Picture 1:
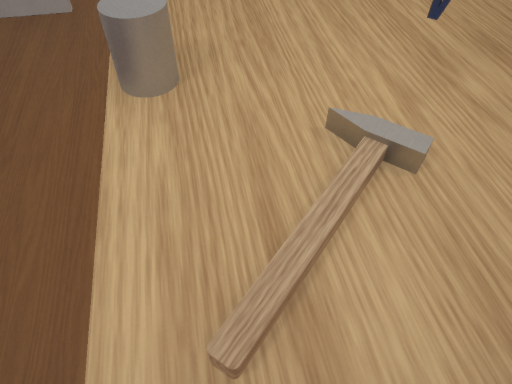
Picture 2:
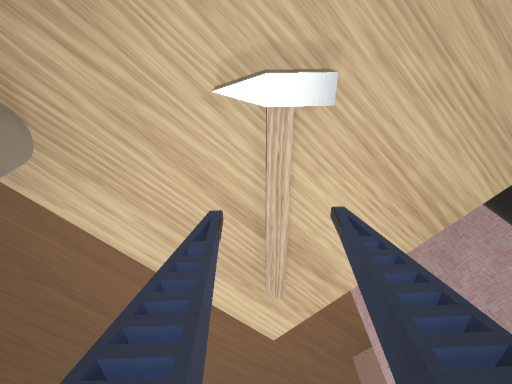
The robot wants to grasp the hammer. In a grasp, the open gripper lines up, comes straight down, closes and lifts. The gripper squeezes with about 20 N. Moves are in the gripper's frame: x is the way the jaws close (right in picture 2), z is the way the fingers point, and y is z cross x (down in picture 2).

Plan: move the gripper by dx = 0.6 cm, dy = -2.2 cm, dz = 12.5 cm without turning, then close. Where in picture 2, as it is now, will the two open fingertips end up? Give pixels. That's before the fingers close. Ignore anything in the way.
(241, 105) and (302, 103)

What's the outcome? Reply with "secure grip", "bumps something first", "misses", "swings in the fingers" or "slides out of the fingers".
bumps something first
